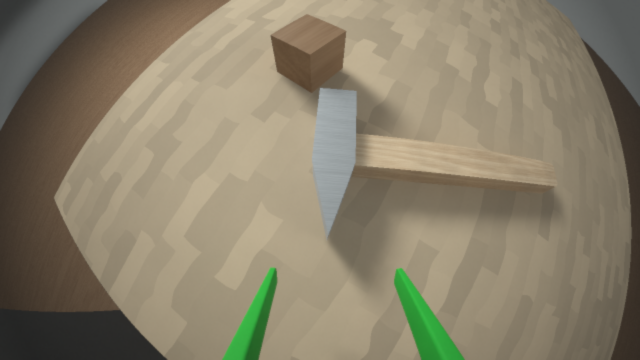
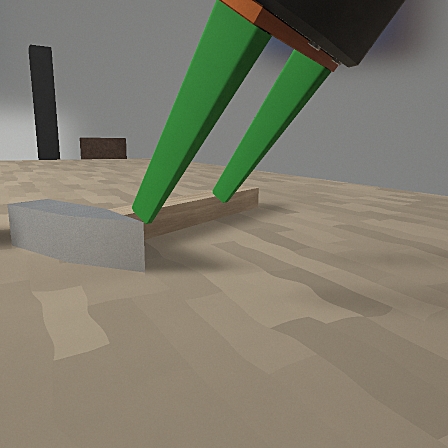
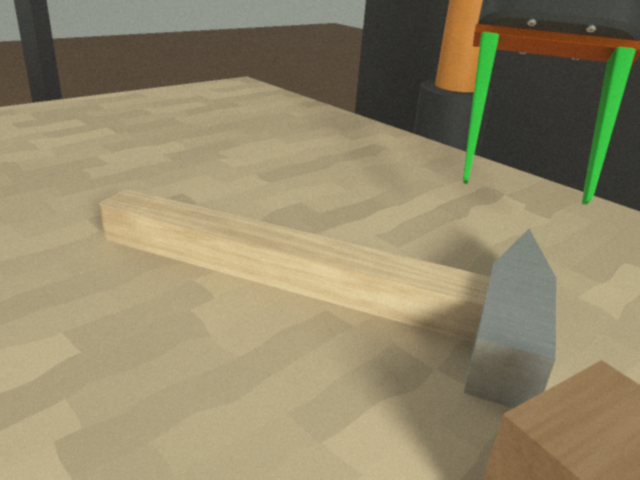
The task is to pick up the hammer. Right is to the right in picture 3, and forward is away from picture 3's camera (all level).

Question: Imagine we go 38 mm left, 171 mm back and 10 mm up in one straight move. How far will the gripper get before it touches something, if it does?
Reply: All the way
